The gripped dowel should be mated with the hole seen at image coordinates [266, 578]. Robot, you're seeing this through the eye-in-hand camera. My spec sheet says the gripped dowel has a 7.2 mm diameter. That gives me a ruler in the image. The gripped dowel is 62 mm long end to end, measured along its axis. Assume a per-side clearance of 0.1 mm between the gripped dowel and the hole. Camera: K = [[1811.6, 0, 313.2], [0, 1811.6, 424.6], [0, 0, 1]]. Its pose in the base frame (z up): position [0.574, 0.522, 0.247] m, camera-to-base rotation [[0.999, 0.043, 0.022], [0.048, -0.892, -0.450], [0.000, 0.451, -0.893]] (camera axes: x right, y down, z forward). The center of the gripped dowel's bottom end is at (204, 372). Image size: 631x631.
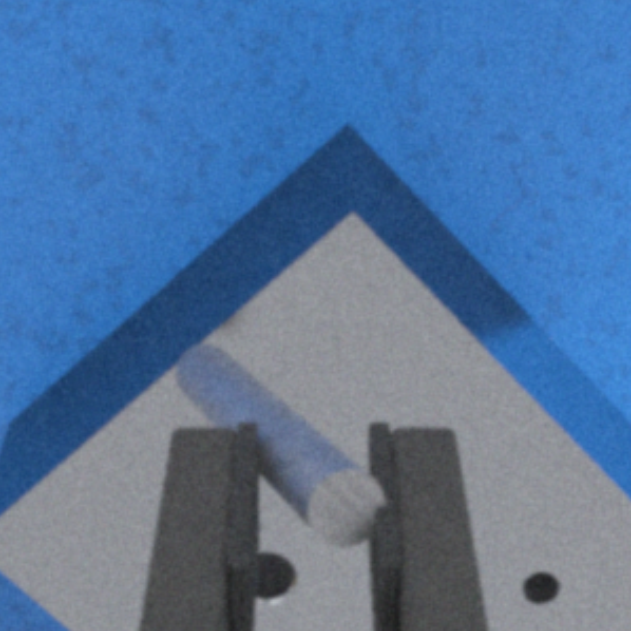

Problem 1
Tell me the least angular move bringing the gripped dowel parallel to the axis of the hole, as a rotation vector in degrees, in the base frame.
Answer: [14, -15, 0]
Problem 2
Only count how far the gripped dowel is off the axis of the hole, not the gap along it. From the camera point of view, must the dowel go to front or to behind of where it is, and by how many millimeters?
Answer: To behind, 34.8 mm
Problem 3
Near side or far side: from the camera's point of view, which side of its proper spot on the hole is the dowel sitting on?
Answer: Near side
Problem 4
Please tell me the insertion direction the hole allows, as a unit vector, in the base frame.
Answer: [0.00, 0.00, -1.00]
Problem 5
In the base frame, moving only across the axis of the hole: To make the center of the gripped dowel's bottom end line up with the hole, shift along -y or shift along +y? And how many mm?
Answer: 35.2 mm -y
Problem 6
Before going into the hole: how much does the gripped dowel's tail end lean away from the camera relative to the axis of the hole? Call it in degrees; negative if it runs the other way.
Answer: -15
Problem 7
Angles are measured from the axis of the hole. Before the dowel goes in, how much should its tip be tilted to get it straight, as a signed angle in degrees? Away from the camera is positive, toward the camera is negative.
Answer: -15°
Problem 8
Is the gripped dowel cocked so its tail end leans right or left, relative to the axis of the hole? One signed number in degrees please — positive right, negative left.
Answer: 14
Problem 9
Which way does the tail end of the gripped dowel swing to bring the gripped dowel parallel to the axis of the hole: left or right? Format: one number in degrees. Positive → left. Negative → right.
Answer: 14
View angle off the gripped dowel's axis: 17°
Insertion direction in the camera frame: [0.00, -0.45, 0.89]
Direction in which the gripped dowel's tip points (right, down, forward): [-0.26, -0.22, 0.94]
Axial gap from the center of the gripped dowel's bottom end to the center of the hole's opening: 10.0 mm
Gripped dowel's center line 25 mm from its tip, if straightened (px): (192, 469)
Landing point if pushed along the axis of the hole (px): (209, 339)
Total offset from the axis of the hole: 36.2 mm
